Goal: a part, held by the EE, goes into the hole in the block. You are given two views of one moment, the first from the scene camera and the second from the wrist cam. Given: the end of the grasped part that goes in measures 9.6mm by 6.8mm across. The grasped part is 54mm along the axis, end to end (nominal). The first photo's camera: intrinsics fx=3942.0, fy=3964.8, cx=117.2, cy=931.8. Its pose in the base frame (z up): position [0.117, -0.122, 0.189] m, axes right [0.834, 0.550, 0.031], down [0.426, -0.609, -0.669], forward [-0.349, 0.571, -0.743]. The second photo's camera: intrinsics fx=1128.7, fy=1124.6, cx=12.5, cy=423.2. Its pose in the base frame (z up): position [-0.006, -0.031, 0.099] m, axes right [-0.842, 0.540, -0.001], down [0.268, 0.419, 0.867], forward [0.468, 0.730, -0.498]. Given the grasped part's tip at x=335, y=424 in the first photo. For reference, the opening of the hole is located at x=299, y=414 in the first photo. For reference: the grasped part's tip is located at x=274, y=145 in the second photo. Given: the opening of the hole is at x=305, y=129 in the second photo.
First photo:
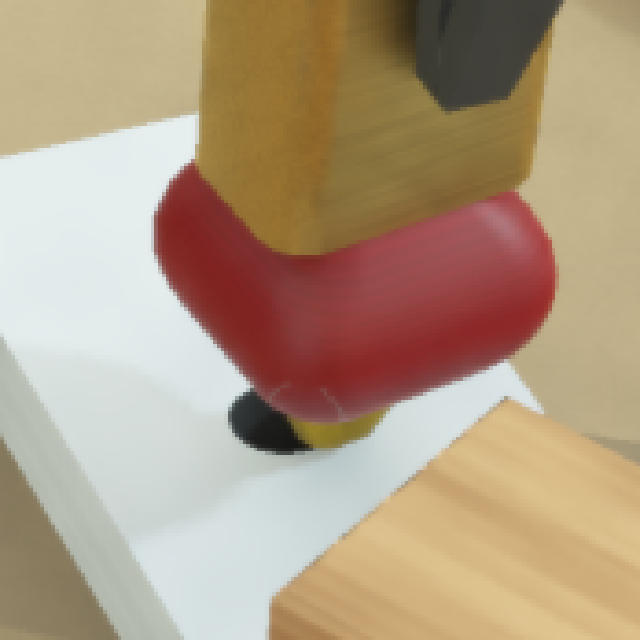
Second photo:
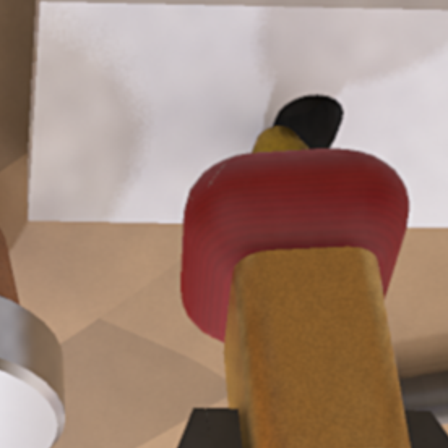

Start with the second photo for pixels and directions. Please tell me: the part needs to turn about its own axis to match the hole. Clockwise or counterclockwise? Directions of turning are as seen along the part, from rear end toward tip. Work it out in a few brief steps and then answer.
Across its tip, its midline runs from x=255, y=146 to x=293, y=144
Matched to the hole, that would run from x=255, y=144 to x=293, y=145
So it's rolled about 7° counterclockwise
=> clockwise
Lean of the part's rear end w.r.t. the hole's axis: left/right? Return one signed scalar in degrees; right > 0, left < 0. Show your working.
Tip at x=274, y=145
30 mm back along its center line: x=303, y=375
If it were straight, that would be at x=310, y=375
The difference has a component of 6.1 px left
At about 10.68 px/mm, that's 6.1 / 10.68 = 0.6 mm
Its rear end leans asin(0.6 / 30) = 1° that way, so its tip points right
=> -1
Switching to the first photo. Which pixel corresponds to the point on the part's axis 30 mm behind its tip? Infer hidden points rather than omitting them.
x=374, y=65
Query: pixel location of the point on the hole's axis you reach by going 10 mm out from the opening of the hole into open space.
x=309, y=300
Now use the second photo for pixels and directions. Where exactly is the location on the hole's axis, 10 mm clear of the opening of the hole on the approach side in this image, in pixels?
x=317, y=198
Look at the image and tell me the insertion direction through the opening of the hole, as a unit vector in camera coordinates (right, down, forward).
[0.00, -0.87, 0.50]
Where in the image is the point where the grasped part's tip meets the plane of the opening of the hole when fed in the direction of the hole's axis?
x=273, y=135
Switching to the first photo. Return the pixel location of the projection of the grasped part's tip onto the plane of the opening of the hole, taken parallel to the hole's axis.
x=333, y=440
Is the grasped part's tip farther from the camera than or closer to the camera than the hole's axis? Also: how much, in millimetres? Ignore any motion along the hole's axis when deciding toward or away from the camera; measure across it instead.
closer, 2.4 mm
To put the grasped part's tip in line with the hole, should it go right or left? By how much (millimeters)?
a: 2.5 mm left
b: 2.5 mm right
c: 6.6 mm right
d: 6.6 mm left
a
